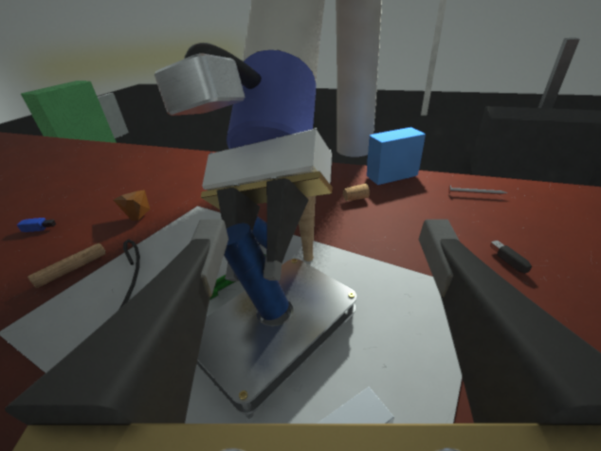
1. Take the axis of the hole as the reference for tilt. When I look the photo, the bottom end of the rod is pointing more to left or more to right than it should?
right
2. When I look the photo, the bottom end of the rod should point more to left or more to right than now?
left
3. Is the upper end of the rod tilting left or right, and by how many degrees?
Left, 15.0 degrees
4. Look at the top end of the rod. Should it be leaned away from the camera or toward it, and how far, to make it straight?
Toward the camera, 5.1 degrees
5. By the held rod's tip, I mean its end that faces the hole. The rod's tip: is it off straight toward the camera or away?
Toward, by 5.1°.
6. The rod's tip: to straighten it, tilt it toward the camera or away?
Away, by 5.1°.
